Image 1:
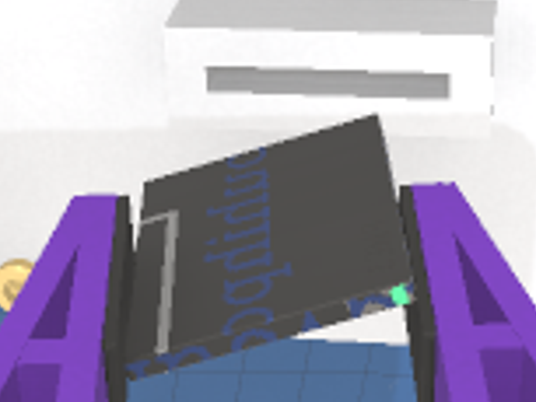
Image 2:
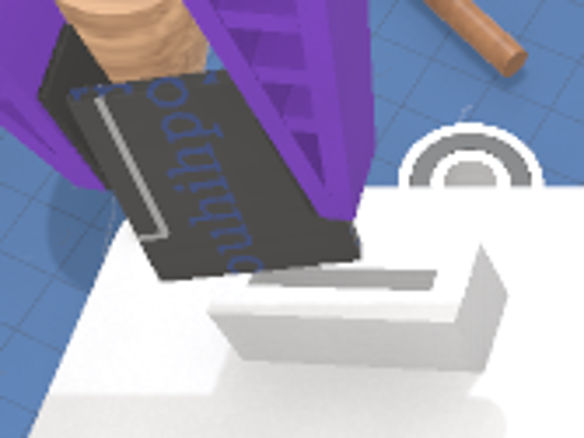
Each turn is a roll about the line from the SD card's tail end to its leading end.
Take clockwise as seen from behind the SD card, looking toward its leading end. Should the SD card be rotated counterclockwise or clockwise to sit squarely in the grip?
clockwise
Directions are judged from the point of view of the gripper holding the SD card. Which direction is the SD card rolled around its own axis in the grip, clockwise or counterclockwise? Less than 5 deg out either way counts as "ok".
counterclockwise
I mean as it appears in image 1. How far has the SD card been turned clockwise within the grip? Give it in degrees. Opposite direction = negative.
-16
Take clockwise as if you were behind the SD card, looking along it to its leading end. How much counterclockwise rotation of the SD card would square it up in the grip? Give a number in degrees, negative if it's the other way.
-16
